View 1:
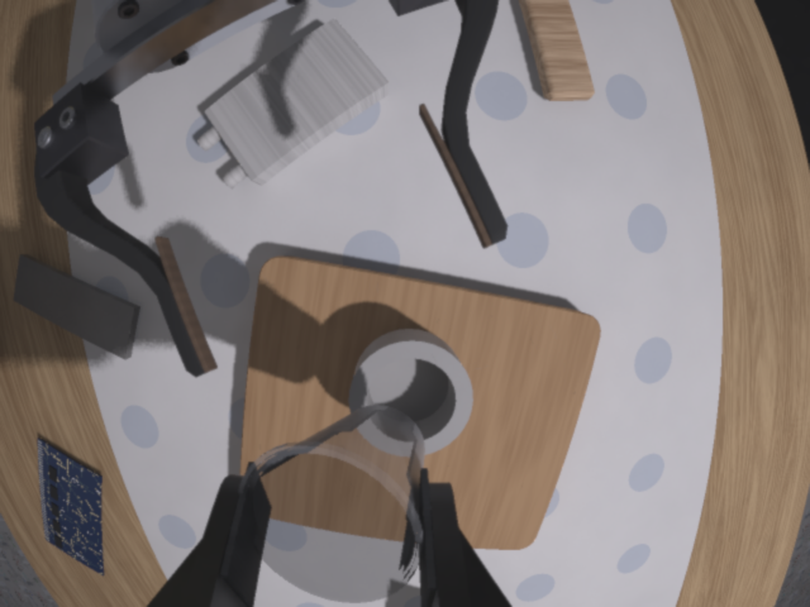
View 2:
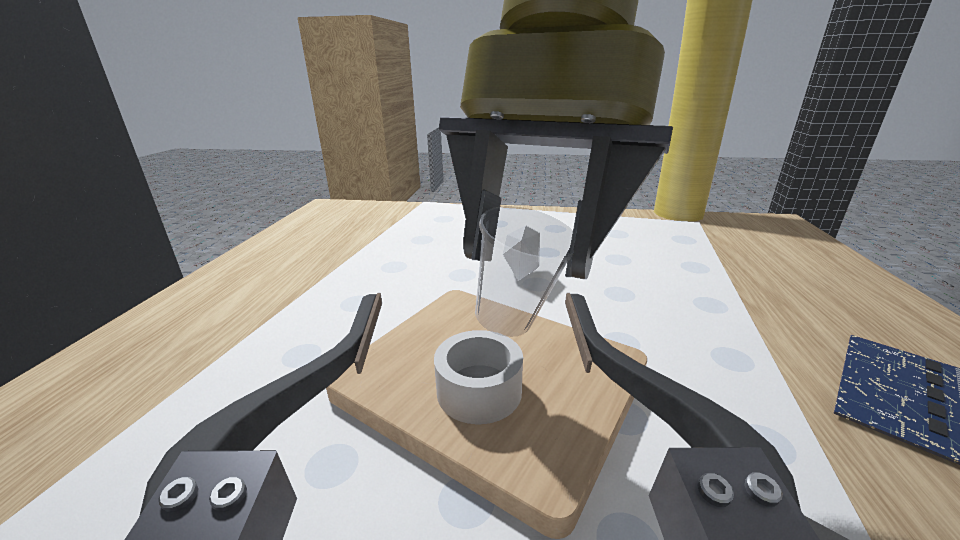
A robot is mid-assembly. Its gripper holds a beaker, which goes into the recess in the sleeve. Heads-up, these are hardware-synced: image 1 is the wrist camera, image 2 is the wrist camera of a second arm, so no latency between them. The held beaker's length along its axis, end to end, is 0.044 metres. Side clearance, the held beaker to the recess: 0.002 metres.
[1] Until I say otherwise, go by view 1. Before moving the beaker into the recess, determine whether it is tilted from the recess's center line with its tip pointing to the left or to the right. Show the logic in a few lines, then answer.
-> Tip at [381, 446]
30 mm back along its center line: [345, 499]
If it were straight, that would be at [379, 504]
The difference has a component of 33.2 px to the left
At about 4.53 px/mm, that's 33.2 / 4.53 = 7.3 mm
Its tail end leans asin(7.3 / 30) = 14° that way, so its tip points to the right
So: Right
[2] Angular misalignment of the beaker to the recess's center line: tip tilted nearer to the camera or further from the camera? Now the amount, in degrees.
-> Further, 2°
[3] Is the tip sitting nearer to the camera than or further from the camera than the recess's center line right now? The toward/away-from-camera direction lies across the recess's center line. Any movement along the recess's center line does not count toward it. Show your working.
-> View 1: tip at [381, 446], recess at [411, 401]
View 2: tip at [503, 316], recess at [478, 356]
Let g be the gap along the axis, d the offset away from view 1's camera, and s the offset to the right in view 1
s ≈ -9.7 mm
In view 1 it looks 11.5 mm out along the axis: 0.35 g + 0.93 d + 0.09 s = 11.5
In view 2 it looks 16.7 mm out along the axis: 0.78 g + 0.58 d + 0.23 s = 16.7
Solving: g = 20.0 mm, d = 5.8 mm
So: Further
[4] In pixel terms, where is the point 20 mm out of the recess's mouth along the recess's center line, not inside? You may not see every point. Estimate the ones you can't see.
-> [414, 426]
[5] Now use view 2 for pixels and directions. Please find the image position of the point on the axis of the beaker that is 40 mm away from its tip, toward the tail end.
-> [527, 238]
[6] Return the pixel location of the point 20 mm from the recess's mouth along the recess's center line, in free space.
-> [477, 319]
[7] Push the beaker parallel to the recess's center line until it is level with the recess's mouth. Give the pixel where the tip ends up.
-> [502, 353]
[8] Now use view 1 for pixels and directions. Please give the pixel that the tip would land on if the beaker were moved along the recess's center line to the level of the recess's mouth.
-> [382, 419]
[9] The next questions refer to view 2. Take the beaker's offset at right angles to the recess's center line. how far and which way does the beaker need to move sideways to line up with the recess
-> 11.0 mm left
